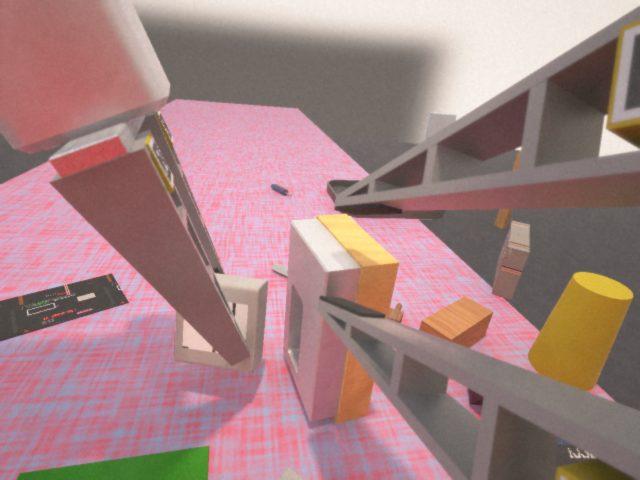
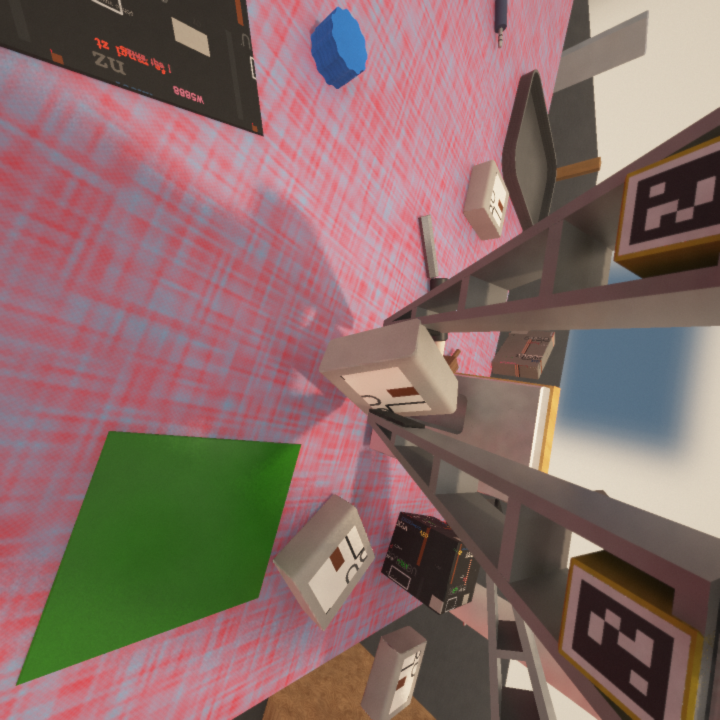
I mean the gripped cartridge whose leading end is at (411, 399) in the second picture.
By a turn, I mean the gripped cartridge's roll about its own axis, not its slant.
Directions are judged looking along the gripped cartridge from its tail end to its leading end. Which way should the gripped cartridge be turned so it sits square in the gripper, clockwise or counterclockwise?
clockwise
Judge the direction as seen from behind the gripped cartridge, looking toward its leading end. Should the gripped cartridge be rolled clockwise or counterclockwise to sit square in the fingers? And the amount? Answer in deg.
18° clockwise
